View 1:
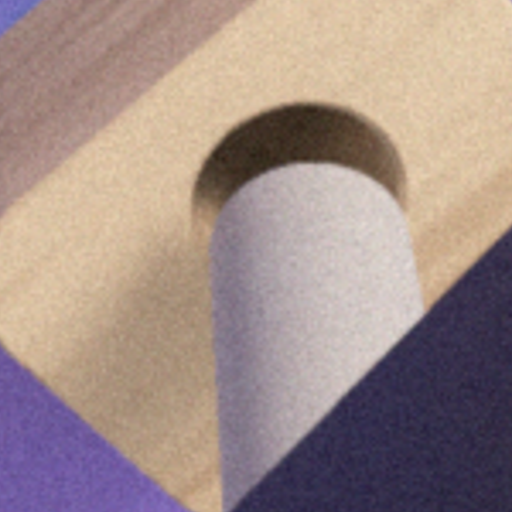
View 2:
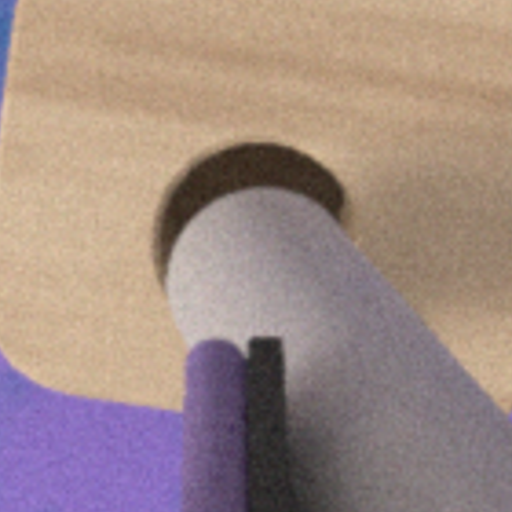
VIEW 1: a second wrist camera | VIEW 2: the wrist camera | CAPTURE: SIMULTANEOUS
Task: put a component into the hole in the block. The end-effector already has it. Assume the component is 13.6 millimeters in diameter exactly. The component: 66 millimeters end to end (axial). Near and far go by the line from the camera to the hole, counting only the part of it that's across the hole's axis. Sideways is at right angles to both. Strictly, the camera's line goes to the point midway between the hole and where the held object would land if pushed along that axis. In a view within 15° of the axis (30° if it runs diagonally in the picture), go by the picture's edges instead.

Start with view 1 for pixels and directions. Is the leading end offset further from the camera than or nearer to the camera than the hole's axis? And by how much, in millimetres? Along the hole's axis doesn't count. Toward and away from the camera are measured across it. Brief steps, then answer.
Leading end at (309, 251), hole at (296, 206)
Gap along the axis ≈ 8.1 mm
Pushed straight in, it lands at (283, 195)
Its miss has a component of 15.7 px nearer to the camera
Scale that way ≈ 12.29 px/mm
Offset = 15.7 / 12.29 = 1.3 mm
=> nearer, 1.3 mm
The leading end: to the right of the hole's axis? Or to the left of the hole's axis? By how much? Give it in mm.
left, 0.5 mm
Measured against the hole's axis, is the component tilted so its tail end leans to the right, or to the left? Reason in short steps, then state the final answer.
Leading end at (309, 251)
10 mm back along its center line: (320, 336)
If it were straight, that would be at (346, 326)
The difference has a component of 27.4 px to the left
At about 15.74 px/mm, that's 27.4 / 15.74 = 1.7 mm
Its tail end leans asin(1.7 / 10) = 10° that way, so its leading end points to the right
=> left
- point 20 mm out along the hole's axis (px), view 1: (368, 353)
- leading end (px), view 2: (260, 281)
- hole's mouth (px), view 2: (259, 243)
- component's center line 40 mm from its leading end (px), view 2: (384, 465)
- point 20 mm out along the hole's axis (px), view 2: (263, 292)
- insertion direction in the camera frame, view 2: [0.02, -0.25, 0.97]
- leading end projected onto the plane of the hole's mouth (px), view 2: (258, 261)
